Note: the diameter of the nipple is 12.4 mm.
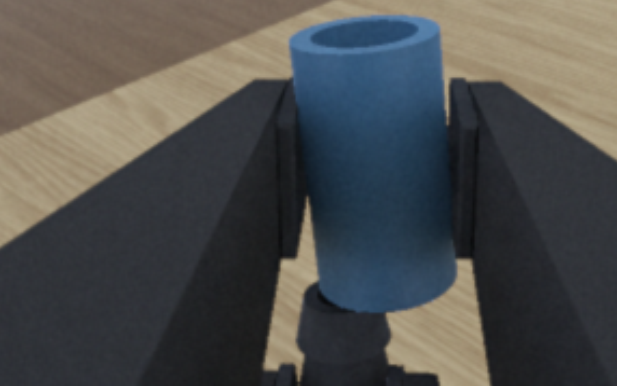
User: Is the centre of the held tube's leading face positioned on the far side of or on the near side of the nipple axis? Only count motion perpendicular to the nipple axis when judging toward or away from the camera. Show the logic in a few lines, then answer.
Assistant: Leading end at [388, 277], nipple at [341, 293]
Gap along the axis ≈ 1.1 mm
Pushed straight on, it lands at [388, 285]
Its miss has a component of 5.8 px to the far side
Scale that way ≈ 3.95 px/mm
Offset = 5.8 / 3.95 = 1.5 mm
Answer: Far side
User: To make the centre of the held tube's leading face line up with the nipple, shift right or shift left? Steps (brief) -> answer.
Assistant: Leading end at [388, 277], nipple at [341, 293]
Gap along the axis ≈ 1.1 mm
Pushed straight on, it lands at [388, 285]
Its miss has a component of 47.8 px right
Scale that way ≈ 7.85 px/mm
Offset = 47.8 / 7.85 = 6.1 mm
Answer: Left
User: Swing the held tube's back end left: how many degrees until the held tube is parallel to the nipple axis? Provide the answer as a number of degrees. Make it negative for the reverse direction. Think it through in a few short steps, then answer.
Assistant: Leading end at [388, 277]
30 mm back along its center line: [366, 51]
If it were straight, that would be at [378, 51]
The difference has a component of 12.7 px left
At about 8.5 px/mm, that's 12.7 / 8.5 = 1.5 mm
Its back end leans asin(1.5 / 30) = 3° that way, so its leading end points right
Answer: -3
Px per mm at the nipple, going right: 7.9
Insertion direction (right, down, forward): [0.04, 0.94, 0.33]
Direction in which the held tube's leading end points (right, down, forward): [0.09, 0.94, 0.32]
